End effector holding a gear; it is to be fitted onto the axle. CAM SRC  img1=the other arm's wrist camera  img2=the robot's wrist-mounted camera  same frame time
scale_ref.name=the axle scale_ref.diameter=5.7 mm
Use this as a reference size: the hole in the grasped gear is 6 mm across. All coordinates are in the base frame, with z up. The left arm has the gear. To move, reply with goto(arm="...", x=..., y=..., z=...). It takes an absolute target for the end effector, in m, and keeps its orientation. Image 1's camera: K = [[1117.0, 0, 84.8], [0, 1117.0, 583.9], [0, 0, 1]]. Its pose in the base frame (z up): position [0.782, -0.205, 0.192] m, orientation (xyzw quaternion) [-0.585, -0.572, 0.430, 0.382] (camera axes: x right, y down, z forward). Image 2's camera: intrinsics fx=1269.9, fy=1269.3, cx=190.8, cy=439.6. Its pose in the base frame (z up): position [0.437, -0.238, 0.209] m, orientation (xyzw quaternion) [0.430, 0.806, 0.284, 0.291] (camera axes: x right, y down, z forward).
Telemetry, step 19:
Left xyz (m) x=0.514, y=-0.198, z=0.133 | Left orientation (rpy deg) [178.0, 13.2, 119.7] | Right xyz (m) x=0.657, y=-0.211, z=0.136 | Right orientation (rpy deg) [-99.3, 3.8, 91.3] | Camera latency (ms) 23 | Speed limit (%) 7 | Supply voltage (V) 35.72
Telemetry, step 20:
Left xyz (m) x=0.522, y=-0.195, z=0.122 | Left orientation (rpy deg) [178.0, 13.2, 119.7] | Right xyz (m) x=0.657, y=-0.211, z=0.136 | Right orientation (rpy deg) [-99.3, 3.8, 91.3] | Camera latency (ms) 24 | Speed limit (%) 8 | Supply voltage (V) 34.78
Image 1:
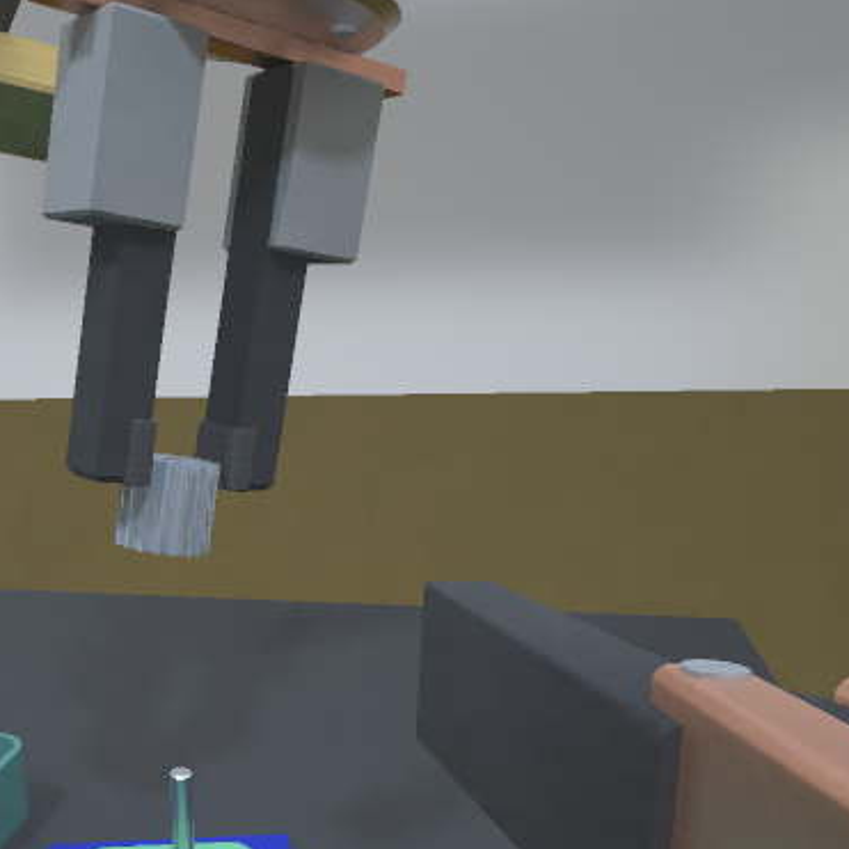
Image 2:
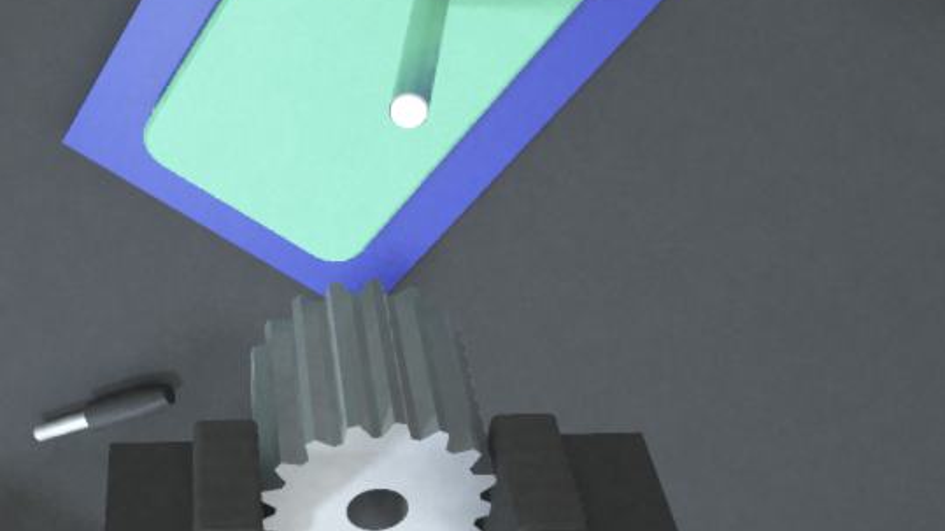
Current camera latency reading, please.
24 ms
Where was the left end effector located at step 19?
x=0.514, y=-0.198, z=0.133
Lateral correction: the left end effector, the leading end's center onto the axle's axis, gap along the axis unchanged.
goto(arm="left", x=0.527, y=-0.193, z=0.122)
